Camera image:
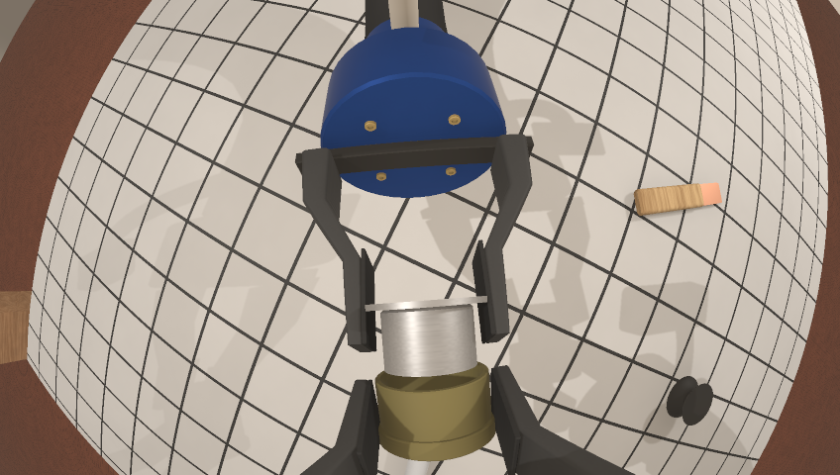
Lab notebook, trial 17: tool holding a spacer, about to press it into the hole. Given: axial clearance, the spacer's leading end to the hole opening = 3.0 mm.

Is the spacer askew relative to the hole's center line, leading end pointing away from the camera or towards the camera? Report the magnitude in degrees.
5 degrees towards
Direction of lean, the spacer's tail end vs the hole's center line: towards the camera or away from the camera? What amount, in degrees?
5 degrees away
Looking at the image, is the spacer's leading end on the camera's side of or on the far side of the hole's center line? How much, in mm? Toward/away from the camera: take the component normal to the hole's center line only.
2.6 mm to the camera's side
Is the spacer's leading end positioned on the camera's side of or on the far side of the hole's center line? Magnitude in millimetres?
2.6 mm to the camera's side
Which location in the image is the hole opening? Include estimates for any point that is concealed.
[431, 373]
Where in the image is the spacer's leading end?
[430, 367]
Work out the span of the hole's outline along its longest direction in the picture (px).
92
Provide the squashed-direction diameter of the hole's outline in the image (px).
26
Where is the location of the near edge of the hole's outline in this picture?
[433, 387]
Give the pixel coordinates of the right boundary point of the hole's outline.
[477, 367]
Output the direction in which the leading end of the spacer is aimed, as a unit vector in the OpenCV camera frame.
[0.07, 0.98, -0.20]
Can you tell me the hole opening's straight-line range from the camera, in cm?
12.3 cm
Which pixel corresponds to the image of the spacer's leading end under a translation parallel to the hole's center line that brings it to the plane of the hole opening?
[431, 375]
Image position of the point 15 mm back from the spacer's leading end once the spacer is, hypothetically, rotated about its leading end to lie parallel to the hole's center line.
[426, 324]
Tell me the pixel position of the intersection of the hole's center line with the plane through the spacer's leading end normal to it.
[430, 365]
